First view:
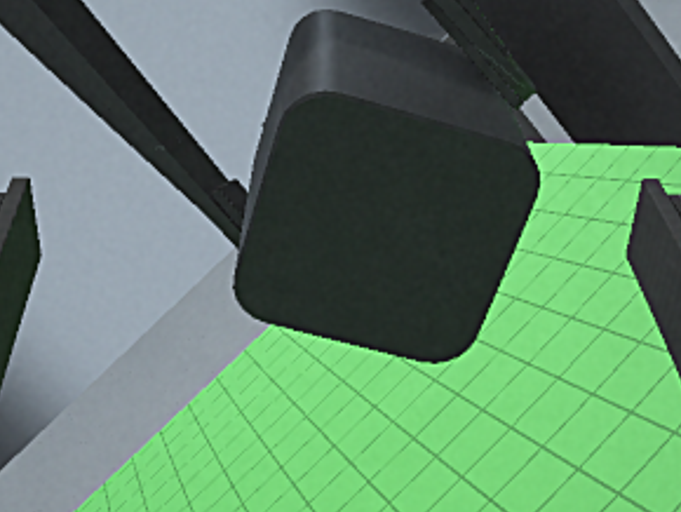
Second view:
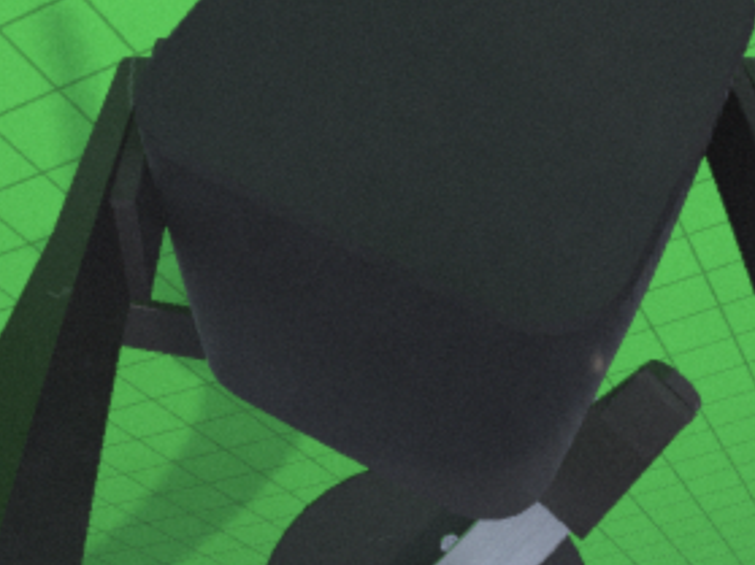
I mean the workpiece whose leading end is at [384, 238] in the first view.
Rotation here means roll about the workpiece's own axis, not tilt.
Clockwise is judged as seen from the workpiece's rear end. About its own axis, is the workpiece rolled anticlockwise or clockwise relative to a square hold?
clockwise

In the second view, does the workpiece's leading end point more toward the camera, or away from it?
away

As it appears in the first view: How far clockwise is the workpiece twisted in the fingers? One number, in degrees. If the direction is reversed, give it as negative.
-30

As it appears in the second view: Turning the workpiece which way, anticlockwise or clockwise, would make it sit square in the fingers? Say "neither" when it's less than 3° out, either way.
anticlockwise

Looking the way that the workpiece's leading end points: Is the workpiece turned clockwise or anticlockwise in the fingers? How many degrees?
clockwise, 30°

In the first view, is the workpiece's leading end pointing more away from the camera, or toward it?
toward
